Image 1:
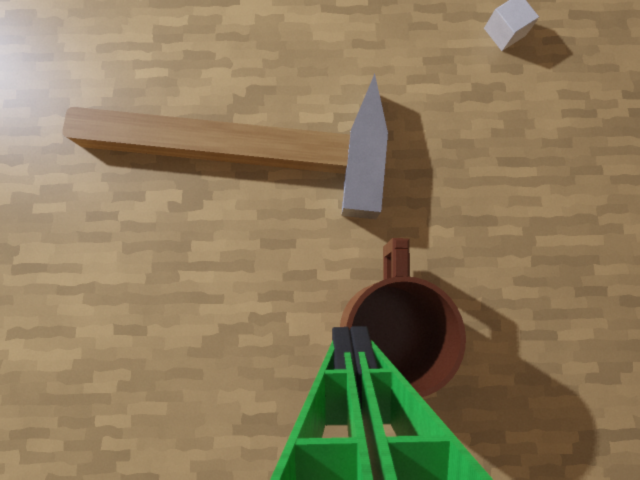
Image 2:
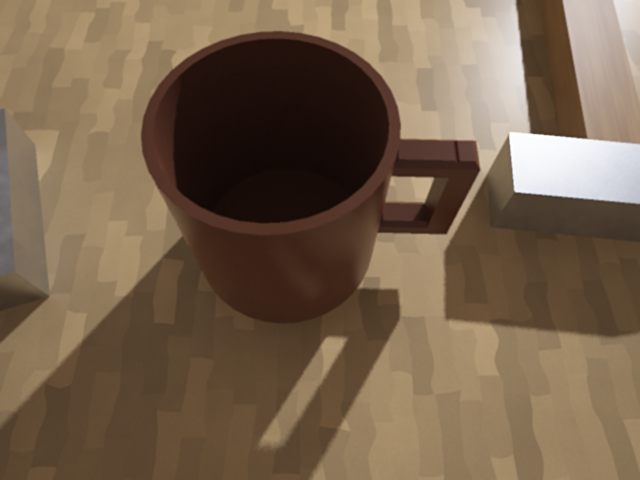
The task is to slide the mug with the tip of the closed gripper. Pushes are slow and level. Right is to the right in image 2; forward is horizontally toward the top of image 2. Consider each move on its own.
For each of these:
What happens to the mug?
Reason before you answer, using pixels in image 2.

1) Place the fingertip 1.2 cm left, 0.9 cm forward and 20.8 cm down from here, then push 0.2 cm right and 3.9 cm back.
Center of mass: (296, 200)
Path: (276, 130) to (277, 198)
Looking along the push, its line passes 0.9 cm right of the center of mass.
Pushing on the right turns it counterclockwise.
Answer: It slides, and turns counterclockwise by about 25° (seen from above).

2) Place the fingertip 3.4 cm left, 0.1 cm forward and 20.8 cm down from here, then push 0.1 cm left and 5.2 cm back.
Center of mass: (296, 200)
Path: (231, 143) to (217, 240)
Looking along the push, its line passes 3.5 cm right of the center of mass.
Pushing on the right turns it counterclockwise.
Answer: It slides, and turns counterclockwise by about 35° (seen from above).
